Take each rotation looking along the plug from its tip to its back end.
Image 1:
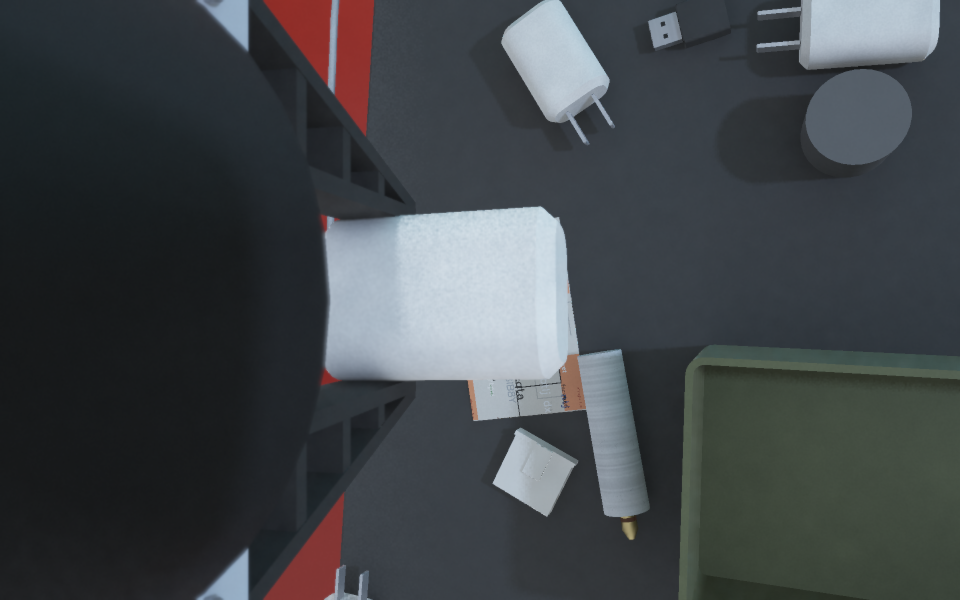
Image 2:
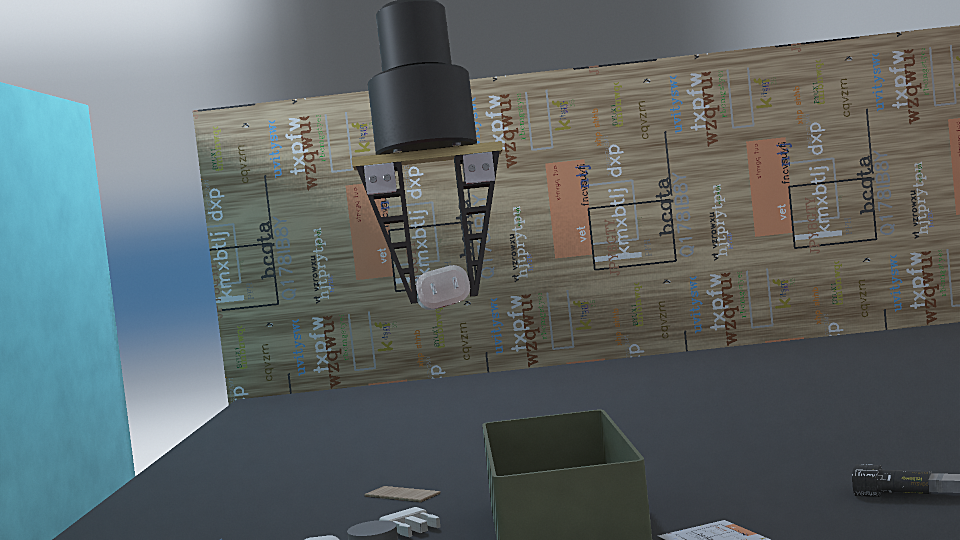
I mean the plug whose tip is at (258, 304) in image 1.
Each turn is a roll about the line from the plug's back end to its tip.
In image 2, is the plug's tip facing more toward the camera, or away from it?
toward
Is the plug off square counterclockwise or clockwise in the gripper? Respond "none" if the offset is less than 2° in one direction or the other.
counterclockwise
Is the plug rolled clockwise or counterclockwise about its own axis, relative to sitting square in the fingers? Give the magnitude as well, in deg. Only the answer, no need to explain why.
counterclockwise, 9°
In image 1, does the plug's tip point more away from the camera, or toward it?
away
